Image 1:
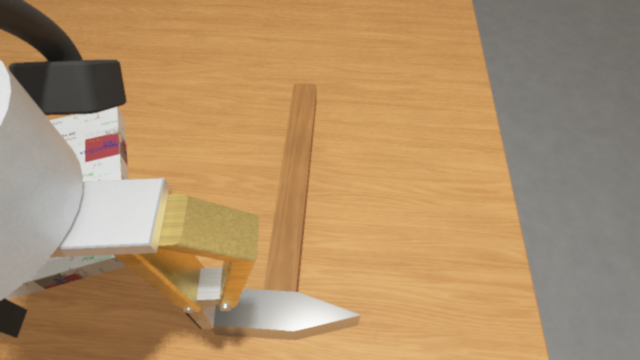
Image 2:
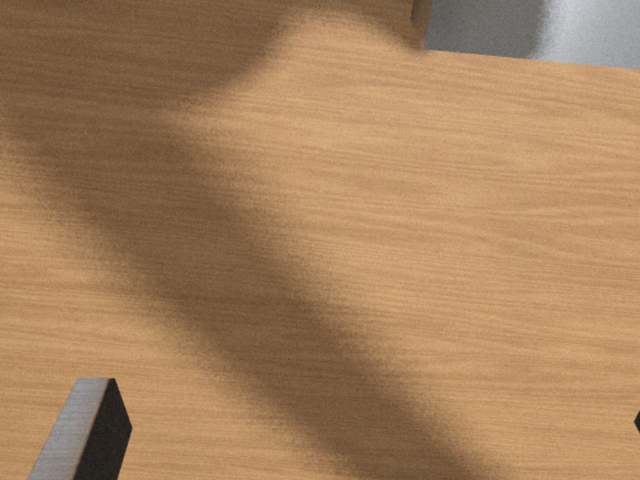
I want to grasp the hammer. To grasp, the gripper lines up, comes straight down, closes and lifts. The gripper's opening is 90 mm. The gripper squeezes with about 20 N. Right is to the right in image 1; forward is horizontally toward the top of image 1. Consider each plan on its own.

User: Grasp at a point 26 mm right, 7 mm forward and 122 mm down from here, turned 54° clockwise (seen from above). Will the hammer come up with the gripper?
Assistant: No

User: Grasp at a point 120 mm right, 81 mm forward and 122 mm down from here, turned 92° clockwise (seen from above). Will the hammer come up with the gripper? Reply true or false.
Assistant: false

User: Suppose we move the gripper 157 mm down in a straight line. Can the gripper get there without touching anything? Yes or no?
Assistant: No
